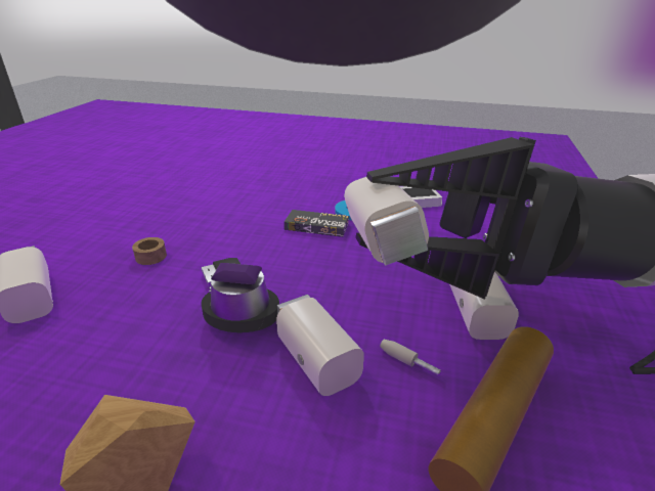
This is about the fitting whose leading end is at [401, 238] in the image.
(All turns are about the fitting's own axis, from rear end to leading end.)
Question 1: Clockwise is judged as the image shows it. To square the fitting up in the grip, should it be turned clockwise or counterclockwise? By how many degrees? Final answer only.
clockwise, 26 degrees

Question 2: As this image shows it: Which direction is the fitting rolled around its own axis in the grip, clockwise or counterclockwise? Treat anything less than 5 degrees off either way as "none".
counterclockwise

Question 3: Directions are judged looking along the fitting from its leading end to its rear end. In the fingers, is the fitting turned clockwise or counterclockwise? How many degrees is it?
counterclockwise, 26 degrees

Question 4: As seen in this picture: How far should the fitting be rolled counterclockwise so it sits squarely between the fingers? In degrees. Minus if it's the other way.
-26

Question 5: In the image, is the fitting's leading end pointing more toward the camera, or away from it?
toward
